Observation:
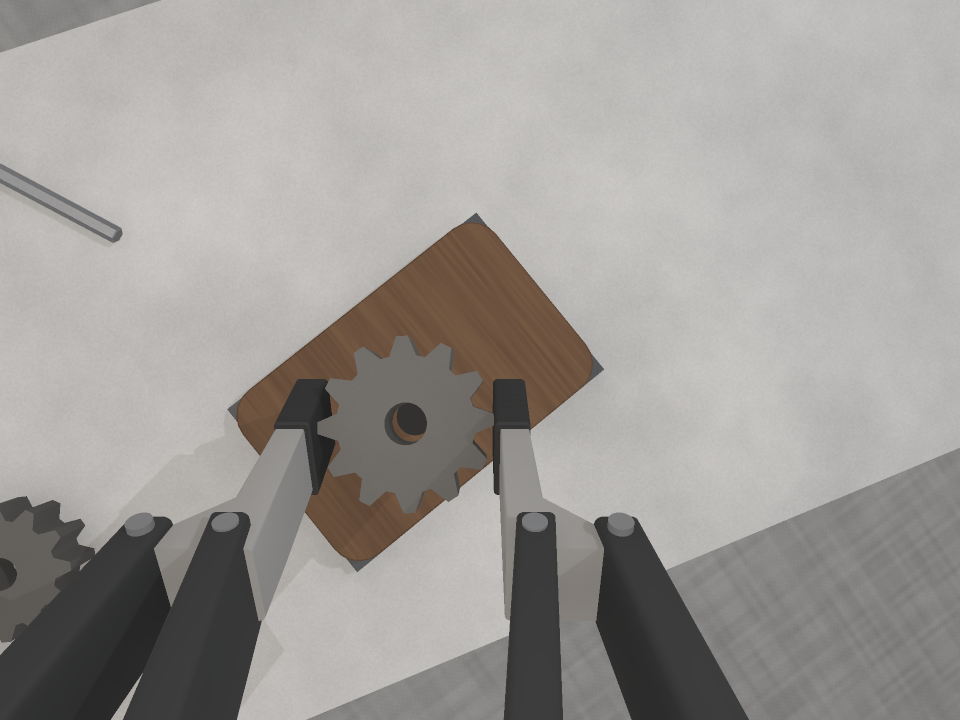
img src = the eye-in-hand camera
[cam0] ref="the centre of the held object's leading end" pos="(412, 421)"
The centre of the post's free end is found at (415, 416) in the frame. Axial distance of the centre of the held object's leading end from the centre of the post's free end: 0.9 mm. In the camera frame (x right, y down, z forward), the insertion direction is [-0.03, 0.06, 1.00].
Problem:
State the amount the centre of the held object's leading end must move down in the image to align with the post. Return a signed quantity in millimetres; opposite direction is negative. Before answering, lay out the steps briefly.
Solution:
Leading end at (412, 421), post at (415, 416)
Gap along the axis ≈ 0.9 mm
Pushed straight on, it lands at (412, 421)
Its miss has a component of 5.0 px down in the image
Scale that way ≈ 3.9 px/mm
Offset = 5.0 / 3.9 = 1.3 mm
Answer: -1.3
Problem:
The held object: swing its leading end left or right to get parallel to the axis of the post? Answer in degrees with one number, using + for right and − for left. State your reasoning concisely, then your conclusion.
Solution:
Leading end at (412, 421)
10 mm back along its center line: (407, 423)
If it were straight, that would be at (409, 423)
The difference has a component of 1.4 px left
At about 4.17 px/mm, that's 1.4 / 4.17 = 0.3 mm
Its tail end leans asin(0.3 / 10) = 2° that way, so its leading end points right
Answer: -2
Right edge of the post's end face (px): (433, 416)
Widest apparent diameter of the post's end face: 37 px
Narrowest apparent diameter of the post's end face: 37 px
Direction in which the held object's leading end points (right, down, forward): [0.00, 0.06, 1.00]
